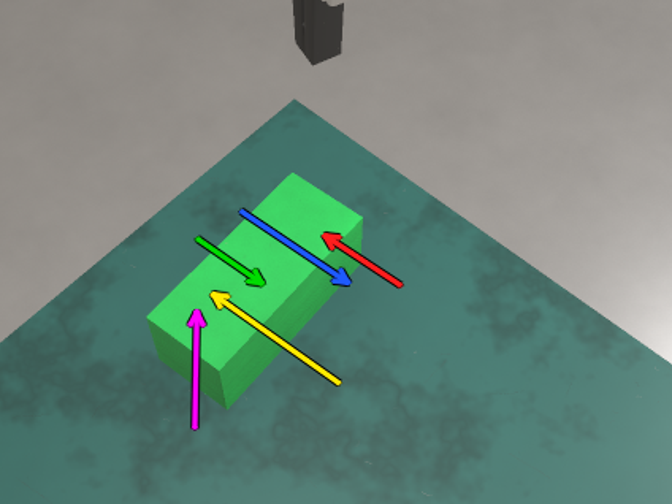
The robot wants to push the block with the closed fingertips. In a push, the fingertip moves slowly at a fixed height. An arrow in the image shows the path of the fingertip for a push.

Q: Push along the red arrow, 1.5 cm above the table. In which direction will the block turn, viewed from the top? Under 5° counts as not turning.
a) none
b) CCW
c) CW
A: b
